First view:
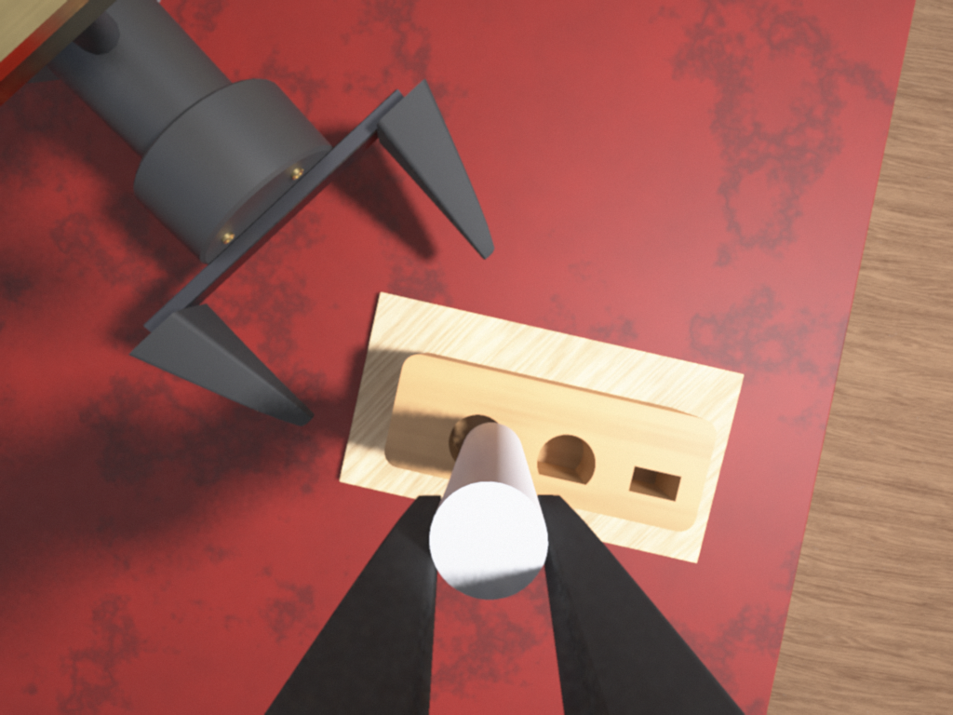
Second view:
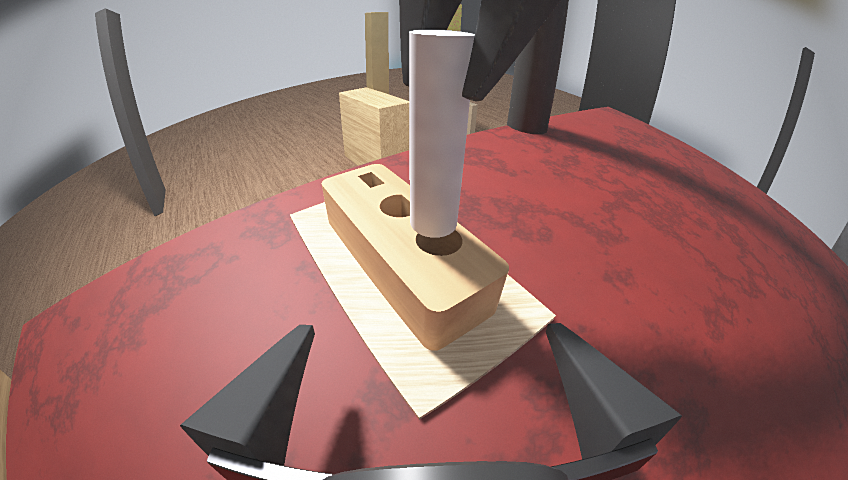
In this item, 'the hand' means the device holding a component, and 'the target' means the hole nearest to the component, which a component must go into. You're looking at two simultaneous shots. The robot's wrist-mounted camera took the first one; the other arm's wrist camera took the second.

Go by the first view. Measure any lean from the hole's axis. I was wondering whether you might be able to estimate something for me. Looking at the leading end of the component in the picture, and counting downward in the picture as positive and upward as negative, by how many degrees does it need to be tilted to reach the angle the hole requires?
-2.5°
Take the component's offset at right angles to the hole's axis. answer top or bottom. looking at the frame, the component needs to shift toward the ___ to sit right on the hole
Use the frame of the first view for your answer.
top
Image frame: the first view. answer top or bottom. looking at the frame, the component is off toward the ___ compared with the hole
bottom
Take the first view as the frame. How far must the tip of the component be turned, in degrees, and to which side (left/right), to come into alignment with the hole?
1.7 degrees, left
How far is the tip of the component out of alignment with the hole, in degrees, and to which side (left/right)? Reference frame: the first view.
1.7 degrees, right
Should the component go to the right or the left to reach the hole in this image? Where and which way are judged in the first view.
The left
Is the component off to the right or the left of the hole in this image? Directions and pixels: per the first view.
The right
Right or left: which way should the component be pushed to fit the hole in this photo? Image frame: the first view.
It should be pushed to the left.
